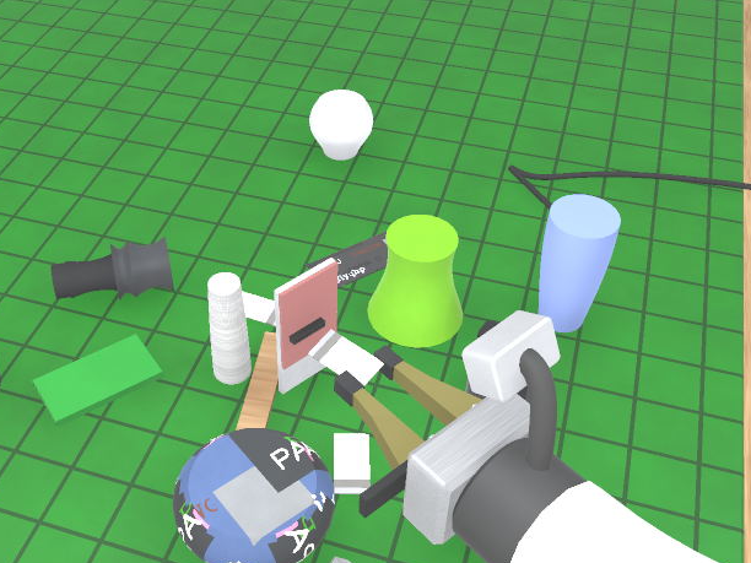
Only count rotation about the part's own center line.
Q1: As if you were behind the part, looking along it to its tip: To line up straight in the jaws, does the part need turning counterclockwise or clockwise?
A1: clockwise
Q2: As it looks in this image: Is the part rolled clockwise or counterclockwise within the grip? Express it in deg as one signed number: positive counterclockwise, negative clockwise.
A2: 15
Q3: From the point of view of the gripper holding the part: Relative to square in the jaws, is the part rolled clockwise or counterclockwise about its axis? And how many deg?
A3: 15° counterclockwise
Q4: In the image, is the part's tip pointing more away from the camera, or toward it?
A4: away
